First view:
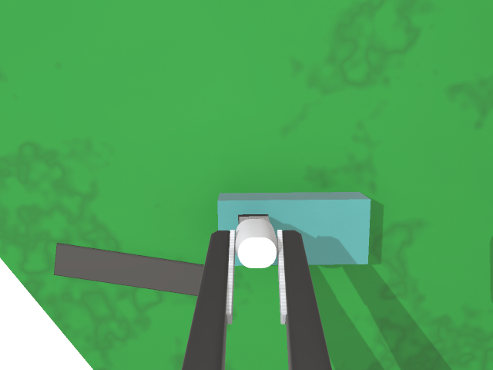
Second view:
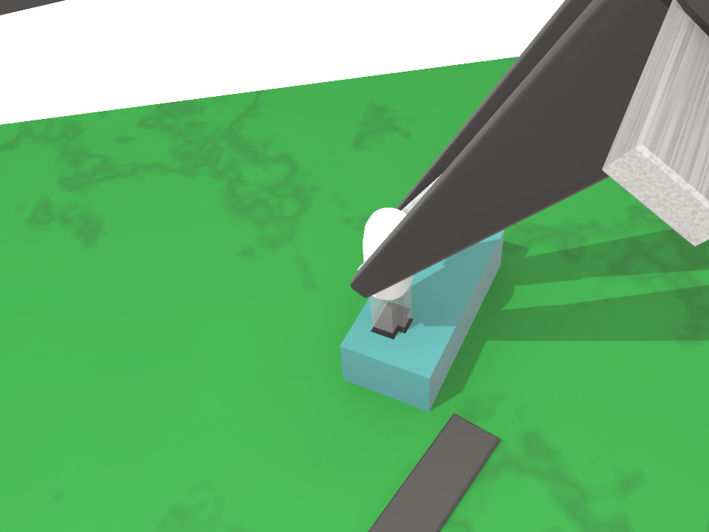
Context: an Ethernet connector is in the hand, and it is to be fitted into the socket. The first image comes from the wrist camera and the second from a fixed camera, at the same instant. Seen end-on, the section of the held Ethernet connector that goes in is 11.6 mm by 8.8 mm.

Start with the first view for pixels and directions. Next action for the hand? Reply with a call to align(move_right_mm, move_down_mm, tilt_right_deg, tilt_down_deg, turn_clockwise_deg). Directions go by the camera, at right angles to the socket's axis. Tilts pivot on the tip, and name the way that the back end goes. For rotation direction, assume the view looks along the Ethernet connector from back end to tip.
align(-0.1, 0.1, 0, 0, 0)
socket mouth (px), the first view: (253, 223)
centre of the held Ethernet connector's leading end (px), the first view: (253, 224)
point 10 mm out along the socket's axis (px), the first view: (254, 229)
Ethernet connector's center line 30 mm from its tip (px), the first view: (256, 246)
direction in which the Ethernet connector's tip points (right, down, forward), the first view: [-0.02, -0.16, 0.99]
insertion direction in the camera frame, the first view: [-0.02, -0.17, 0.99]
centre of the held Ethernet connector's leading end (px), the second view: (390, 315)
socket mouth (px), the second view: (390, 320)
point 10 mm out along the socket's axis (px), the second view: (390, 298)
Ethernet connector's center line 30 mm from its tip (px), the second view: (387, 244)
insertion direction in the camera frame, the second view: [0.05, 0.67, 0.74]
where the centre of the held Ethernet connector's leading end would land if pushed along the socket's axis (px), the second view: (390, 319)
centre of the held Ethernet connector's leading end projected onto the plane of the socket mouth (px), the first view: (253, 223)
